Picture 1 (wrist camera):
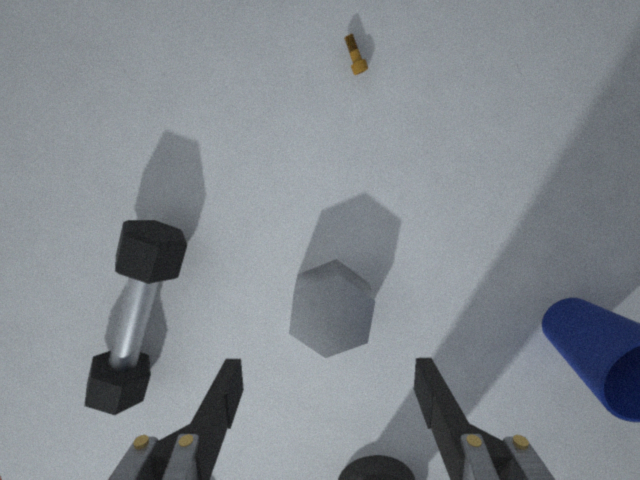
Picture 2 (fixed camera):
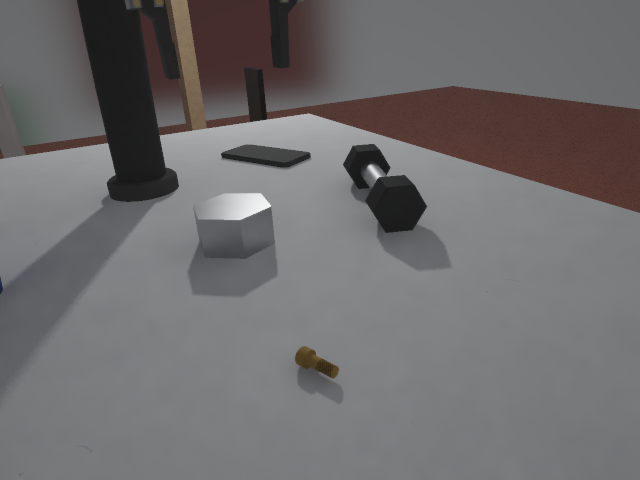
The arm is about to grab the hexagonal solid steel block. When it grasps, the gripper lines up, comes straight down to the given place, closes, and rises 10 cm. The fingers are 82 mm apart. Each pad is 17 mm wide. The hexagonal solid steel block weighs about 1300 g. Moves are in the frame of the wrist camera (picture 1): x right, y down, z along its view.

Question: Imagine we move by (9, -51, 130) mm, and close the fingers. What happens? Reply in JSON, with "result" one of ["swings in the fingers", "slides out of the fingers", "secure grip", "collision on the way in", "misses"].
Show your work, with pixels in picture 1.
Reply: Open fingertips: (287, 255) and (383, 254)
Their height above the table: 24 mm
Way in: clear.
Between the pads: nothing. They close 3 mm to the side of it.
Answer: {"result": "misses"}
